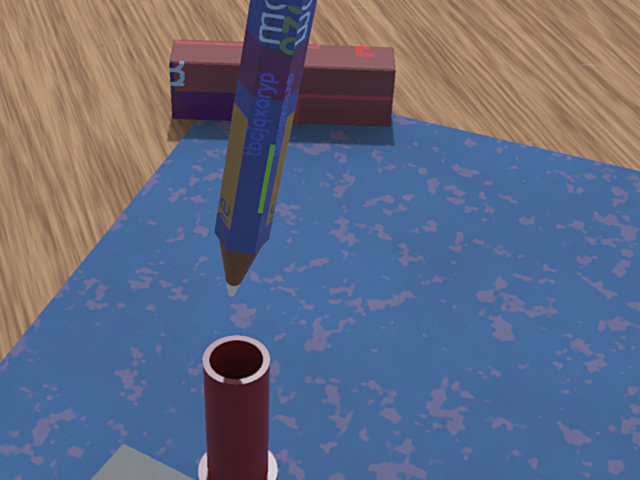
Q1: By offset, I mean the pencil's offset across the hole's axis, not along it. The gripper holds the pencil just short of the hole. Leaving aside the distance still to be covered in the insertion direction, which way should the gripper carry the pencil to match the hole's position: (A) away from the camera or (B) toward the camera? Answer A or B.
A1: B

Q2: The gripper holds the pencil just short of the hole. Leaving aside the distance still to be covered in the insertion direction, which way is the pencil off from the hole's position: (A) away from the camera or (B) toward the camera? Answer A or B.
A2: A

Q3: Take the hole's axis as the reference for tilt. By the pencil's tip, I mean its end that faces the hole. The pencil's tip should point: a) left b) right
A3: b

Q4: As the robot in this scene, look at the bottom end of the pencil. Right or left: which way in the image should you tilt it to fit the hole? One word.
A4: right

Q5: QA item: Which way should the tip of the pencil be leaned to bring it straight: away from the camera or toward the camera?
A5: The tip should be leaned 4° toward the camera.

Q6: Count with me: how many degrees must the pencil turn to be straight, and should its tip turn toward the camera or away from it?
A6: 4 degrees, toward the camera.

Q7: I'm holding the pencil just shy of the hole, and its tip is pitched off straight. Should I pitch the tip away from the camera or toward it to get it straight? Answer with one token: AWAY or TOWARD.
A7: TOWARD

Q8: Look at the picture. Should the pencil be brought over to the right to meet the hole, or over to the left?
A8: right

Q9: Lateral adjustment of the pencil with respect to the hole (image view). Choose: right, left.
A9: Right
